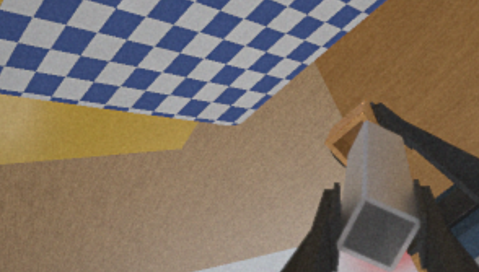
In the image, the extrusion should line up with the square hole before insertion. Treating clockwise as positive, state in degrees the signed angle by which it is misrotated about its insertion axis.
-22°

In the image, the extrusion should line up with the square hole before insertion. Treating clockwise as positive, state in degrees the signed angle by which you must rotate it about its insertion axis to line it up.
+22°

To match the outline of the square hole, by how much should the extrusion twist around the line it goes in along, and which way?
Clockwise, 22°.

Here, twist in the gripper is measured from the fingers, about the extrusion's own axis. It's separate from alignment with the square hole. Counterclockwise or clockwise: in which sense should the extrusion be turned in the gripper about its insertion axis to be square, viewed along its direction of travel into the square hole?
Counterclockwise

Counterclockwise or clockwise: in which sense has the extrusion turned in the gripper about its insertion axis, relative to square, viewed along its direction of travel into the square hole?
Clockwise

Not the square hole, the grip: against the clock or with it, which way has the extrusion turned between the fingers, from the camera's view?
with

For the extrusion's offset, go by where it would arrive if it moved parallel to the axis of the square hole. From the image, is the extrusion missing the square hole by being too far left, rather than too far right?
No

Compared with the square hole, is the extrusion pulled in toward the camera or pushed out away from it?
Pulled in

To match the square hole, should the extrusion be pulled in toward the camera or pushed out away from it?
Pushed out

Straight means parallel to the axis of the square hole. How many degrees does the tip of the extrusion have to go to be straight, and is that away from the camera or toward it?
5°, toward the camera

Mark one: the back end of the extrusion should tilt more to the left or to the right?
left

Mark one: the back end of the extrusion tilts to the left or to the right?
right

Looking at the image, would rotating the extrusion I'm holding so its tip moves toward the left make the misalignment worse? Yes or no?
Yes
